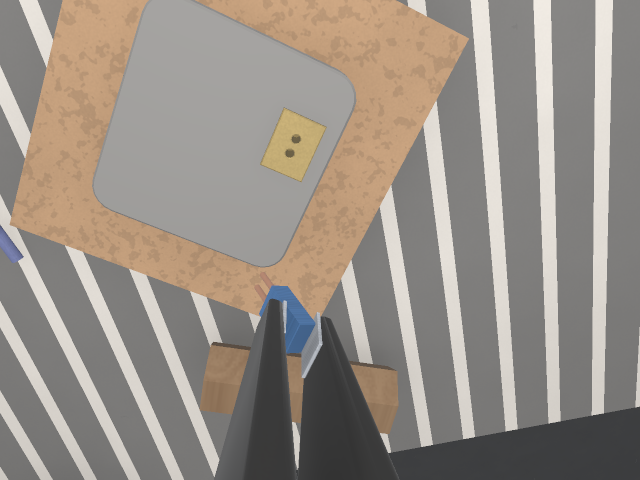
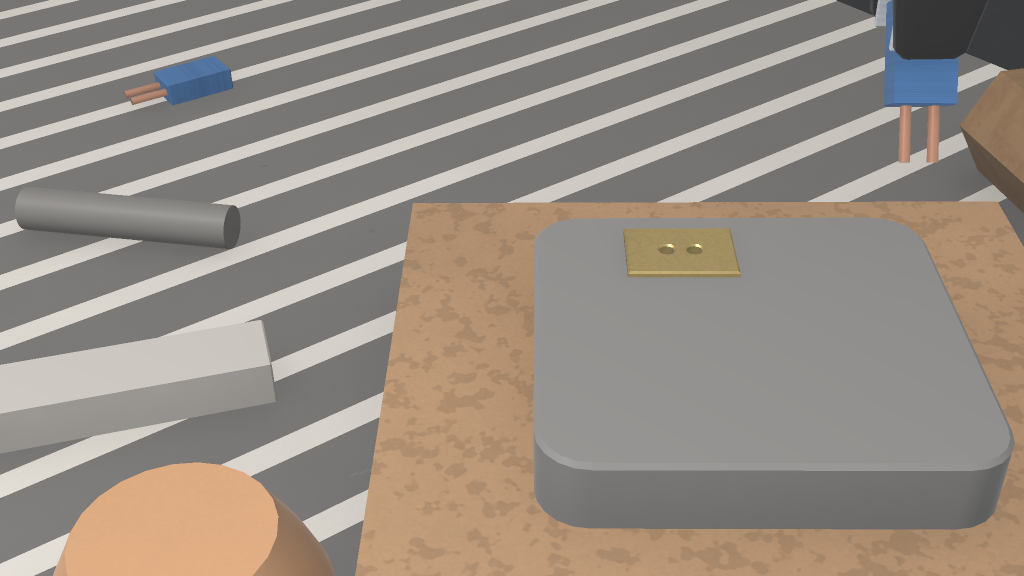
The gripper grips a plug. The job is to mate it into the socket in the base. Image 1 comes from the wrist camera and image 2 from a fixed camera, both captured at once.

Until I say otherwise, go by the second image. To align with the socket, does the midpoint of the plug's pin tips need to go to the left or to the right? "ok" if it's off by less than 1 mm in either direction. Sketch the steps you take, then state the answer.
Leading end at (918, 162), socket at (680, 249)
Gap along the axis ≈ 14.2 mm
Pushed straight in, it lands at (904, 229)
Its miss has a component of 219.2 px to the right
Scale that way ≈ 5.54 px/mm
Offset = 219.2 / 5.54 = 39.6 mm
Answer: Left
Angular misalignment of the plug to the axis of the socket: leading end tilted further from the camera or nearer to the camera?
Nearer
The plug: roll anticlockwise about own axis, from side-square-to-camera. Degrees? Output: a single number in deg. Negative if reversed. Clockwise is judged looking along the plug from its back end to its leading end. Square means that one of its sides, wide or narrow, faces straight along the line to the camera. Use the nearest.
18
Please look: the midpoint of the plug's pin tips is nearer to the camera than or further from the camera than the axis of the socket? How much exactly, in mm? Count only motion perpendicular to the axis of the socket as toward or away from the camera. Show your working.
The second image: leading end at (918, 162), socket at (680, 249)
The first image: leading end at (259, 280), socket at (292, 146)
Let g be the gap along the axis, d the offset away from the second image's camera, and s the offset to the right in the second image
s ≈ 39.5 mm
In the second image it looks 18.6 mm out along the axis: 0.84 g + 0.55 d - 0.06 s = 18.6
In the first image it looks -9.8 mm across the axis (right is positive): 0.81 d - 0.58 s = -9.8
Solving: g = 14.4 mm, d = 16.2 mm
Answer: 16.2 mm further
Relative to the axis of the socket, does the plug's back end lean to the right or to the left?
Left
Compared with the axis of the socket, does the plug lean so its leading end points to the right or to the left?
Right
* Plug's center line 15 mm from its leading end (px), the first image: (279, 309)
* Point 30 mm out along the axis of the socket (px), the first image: (292, 171)
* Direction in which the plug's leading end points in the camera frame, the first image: [-0.49, -0.54, 0.69]
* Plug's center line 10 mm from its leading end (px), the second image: (919, 106)
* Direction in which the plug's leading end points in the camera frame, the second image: [0.00, 1.00, 0.08]
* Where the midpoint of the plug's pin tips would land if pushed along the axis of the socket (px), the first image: (262, 261)
